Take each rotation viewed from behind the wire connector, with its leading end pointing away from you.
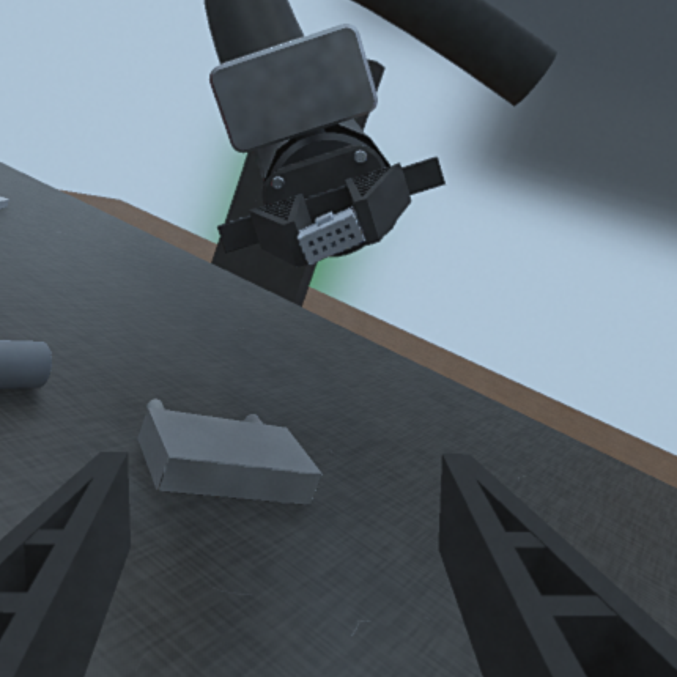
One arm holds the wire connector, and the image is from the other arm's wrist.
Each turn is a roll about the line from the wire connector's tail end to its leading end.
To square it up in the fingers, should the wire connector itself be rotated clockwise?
no
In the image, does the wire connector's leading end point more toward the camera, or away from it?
toward
